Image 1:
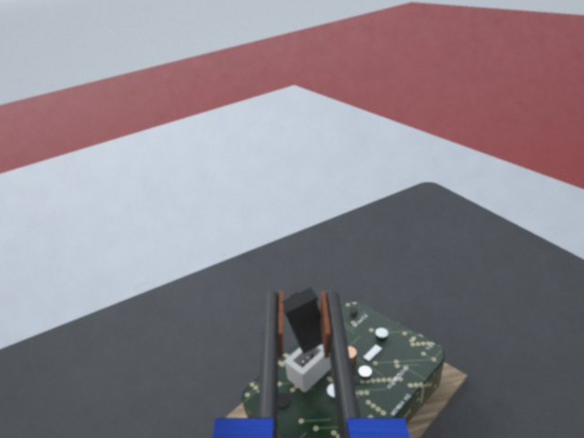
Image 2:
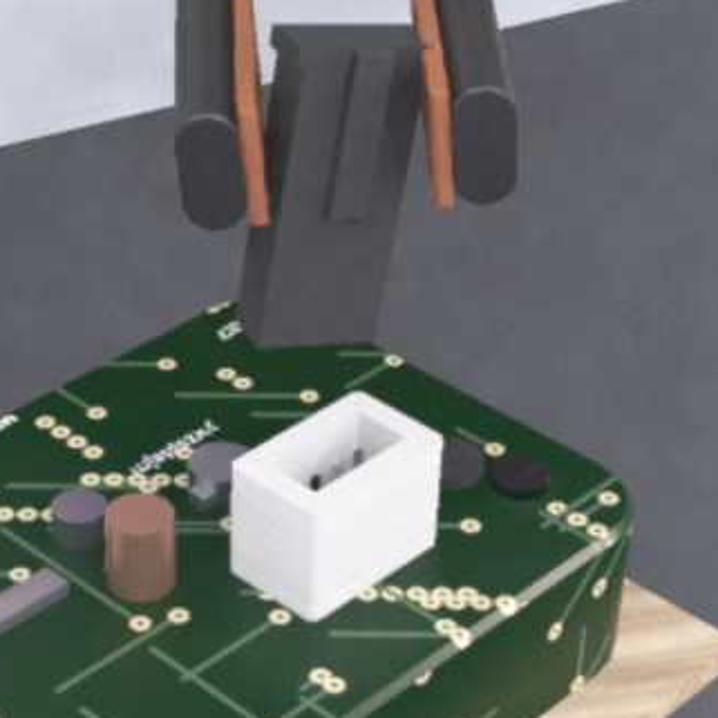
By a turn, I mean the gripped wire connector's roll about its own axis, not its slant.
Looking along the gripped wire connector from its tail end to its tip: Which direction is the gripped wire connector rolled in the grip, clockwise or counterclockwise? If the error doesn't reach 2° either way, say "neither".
Counterclockwise
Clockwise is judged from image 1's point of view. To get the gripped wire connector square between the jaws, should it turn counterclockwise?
No
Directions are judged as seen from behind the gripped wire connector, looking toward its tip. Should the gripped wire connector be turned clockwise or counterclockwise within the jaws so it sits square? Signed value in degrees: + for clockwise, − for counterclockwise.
23
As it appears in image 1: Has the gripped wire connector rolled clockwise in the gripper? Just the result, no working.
No
